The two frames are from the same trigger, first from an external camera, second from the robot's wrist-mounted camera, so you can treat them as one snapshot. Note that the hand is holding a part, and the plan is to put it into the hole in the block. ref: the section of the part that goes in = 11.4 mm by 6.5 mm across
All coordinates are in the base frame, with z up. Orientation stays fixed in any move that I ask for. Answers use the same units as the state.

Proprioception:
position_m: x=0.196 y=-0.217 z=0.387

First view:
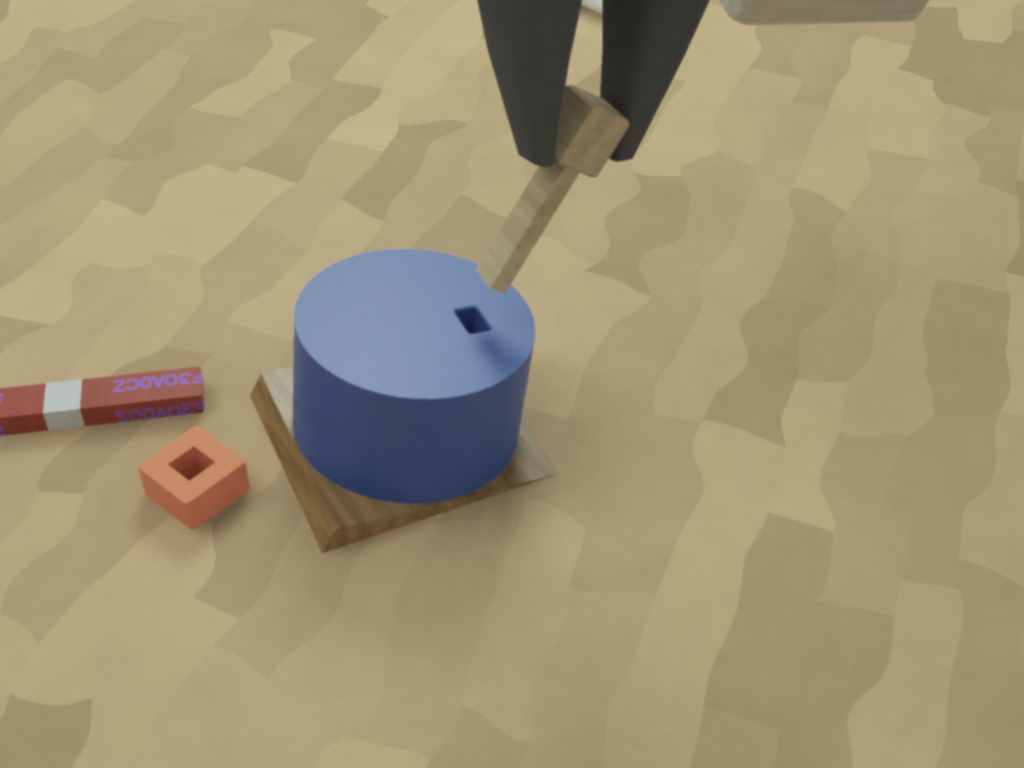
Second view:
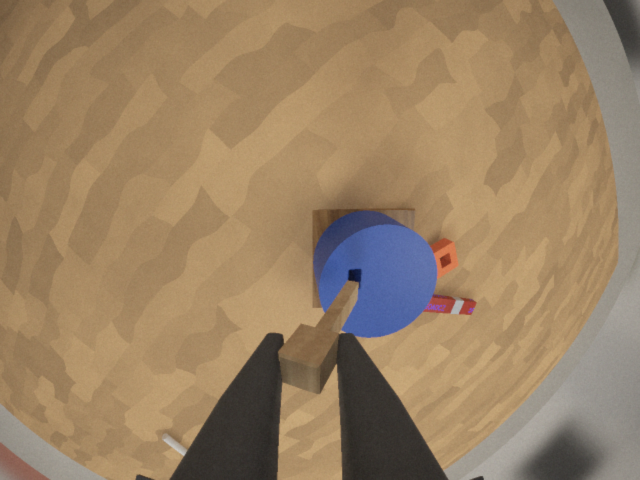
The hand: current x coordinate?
0.196
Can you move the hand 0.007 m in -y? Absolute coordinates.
x=0.196 y=-0.224 z=0.387
